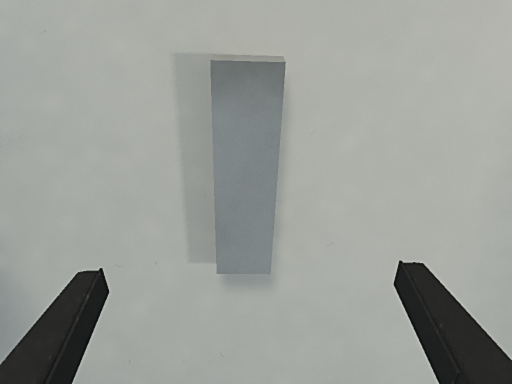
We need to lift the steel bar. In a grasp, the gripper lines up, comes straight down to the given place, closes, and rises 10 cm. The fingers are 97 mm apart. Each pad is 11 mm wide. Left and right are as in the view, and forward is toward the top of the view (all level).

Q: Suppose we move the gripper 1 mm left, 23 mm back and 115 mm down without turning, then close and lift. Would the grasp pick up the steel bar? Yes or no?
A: Yes

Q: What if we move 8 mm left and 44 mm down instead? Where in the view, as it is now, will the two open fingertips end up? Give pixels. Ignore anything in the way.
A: (119, 206) and (342, 201)

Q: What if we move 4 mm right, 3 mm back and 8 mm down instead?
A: (126, 270) and (398, 263)

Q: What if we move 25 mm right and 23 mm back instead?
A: (187, 324) and (450, 316)

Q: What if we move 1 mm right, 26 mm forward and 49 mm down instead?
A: (134, 146) and (370, 141)
